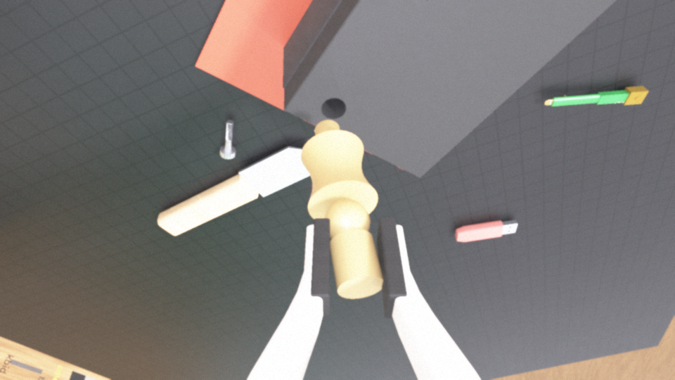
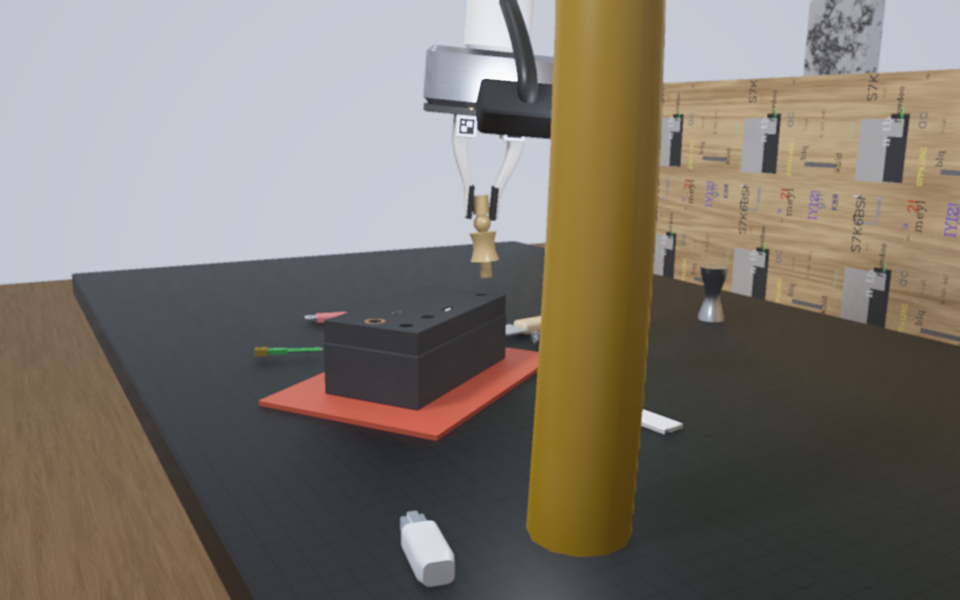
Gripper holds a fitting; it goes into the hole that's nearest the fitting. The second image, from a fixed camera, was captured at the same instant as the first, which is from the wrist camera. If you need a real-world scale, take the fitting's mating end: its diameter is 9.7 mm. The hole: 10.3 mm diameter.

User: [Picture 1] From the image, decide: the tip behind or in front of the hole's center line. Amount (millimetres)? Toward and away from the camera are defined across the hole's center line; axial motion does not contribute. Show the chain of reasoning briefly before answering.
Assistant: Picture 1: tip at (326, 129), hole at (333, 108)
Picture 2: tip at (486, 277), hole at (481, 294)
Let g be the gap along the axis, d the offset away from picture 1's camera, and s the offset to the right in picture 1
s ≈ -3.7 mm
In picture 1 it looks 7.3 mm out along the axis: 0.57 g + 0.82 d + 0.02 s = 7.3
In picture 2 it looks 14.7 mm out along the axis: 0.98 g + 0.2 d - 0.05 s = 14.7
Solving: g = 15.1 mm, d = -1.5 mm
So: 1.5 mm in front
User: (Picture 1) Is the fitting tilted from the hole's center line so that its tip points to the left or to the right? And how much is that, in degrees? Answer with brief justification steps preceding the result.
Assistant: Tip at (326, 129)
50 mm back along its center line: (349, 235)
If it were straight, that would be at (337, 229)
The difference has a component of 11.5 px to the right
At about 3.25 px/mm, that's 11.5 / 3.25 = 3.5 mm
Its rear end leans asin(3.5 / 50) = 4° that way, so its tip points to the left
So: 4° left
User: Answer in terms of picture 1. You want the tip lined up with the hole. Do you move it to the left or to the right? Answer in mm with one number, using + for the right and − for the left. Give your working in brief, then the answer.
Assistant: Tip at (326, 129), hole at (333, 108)
Gap along the axis ≈ 15.1 mm
Pushed straight in, it lands at (324, 106)
Its miss has a component of 8.8 px to the left
Scale that way ≈ 2.39 px/mm
Offset = 8.8 / 2.39 = 3.7 mm
So: 3.7
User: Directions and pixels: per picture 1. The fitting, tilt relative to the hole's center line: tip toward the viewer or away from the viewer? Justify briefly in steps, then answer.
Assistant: If it were straight, the fitting would be seen about 37° from end-on
It's seen about 42° from end-on
Its rear end leans 42 - 37 = 5° away from the viewer, so its tip points toward the viewer
So: toward
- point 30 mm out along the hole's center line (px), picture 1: (339, 156)
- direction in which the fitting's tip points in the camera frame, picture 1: [-0.15, -0.76, 0.63]
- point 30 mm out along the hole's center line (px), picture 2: (481, 259)
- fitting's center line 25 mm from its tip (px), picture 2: (484, 247)
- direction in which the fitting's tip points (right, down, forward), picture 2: [0.08, 0.98, 0.15]
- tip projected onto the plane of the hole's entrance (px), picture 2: (486, 294)
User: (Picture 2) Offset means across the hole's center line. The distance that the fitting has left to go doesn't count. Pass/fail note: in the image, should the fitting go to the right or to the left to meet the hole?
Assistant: To the left
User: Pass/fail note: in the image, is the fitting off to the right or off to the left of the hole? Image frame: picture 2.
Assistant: Off to the right
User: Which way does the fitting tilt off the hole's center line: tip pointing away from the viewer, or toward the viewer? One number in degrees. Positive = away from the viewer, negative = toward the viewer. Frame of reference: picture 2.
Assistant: -3
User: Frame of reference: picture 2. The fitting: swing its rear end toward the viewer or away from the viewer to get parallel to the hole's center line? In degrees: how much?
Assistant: 3° toward
